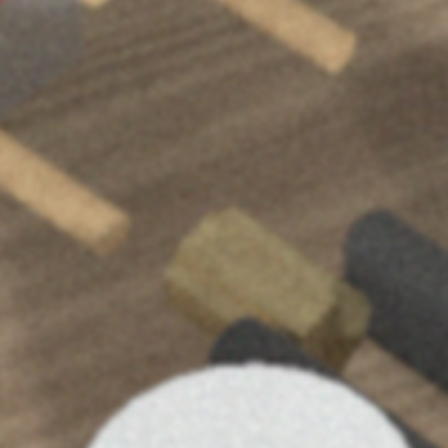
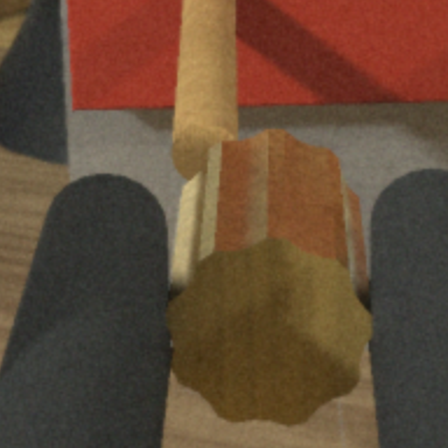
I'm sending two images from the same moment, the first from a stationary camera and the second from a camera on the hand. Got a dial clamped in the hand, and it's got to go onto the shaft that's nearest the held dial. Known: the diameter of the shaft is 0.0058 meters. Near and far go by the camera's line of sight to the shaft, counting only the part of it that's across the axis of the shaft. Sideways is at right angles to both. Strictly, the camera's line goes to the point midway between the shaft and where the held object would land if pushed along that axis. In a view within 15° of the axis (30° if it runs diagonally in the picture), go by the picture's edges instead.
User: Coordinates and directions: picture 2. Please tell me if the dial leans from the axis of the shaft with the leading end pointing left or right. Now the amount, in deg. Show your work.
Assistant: Leading end at (269, 212)
20 mm back along its center line: (268, 326)
If it were straight, that would be at (276, 326)
The difference has a component of 7.6 px left
At about 14.16 px/mm, that's 7.6 / 14.16 = 0.5 mm
Its back end leans asin(0.5 / 20) = 1° that way, so its leading end points right
So: 1° right

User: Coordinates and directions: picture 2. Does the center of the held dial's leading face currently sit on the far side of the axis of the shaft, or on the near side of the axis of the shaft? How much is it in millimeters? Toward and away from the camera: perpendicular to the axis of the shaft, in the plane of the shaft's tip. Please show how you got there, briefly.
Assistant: Picture 2: leading end at (269, 212), shaft at (204, 154)
Picture 1: leading end at (204, 257), shaft at (113, 234)
Let g be the gap along the axis, d the offset away from picture 2's camera, and s the offset to the right in picture 2
s ≈ 5.3 mm
In picture 2 it looks 4.6 mm out along the axis: 0.37 g + 0.93 d - 0.04 s = 4.6
In picture 1 it looks 10.9 mm out along the axis: 0.87 g + 0.41 d + 0.27 s = 10.9
Solving: g = 10.4 mm, d = 1.0 mm
So: 1.0 mm to the far side
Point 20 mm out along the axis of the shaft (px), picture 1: (232, 315)
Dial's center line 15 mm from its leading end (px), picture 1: (292, 320)
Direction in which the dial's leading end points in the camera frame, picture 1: [-0.77, -0.42, 0.49]
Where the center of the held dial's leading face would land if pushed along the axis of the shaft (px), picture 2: (266, 164)
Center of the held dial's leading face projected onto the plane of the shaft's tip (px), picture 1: (143, 216)

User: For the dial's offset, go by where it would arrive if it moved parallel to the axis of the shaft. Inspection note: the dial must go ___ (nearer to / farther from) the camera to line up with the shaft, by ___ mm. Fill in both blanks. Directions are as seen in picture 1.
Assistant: Nearer to, 3.8 mm

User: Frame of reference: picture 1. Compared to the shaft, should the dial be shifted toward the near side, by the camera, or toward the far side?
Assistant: Toward the near side, 3.8 mm.
